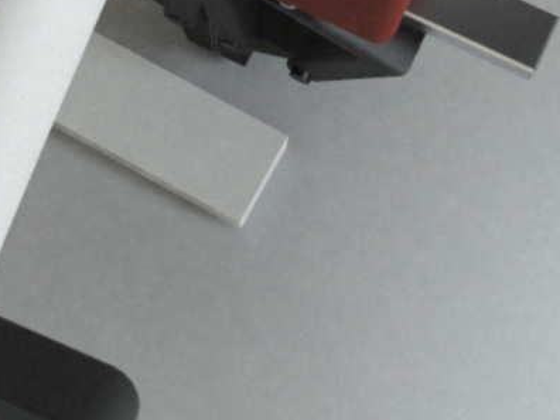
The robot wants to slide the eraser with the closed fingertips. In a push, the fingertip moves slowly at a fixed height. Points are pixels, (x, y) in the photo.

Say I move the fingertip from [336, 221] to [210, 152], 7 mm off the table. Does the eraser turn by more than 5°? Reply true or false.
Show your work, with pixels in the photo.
In the photo, it goes mostly left.
The center of mass is at [157, 125].
The push's line passes through the center of mass.
Pushing left, through the center of mass, slides it with almost no turn.
Answer: false
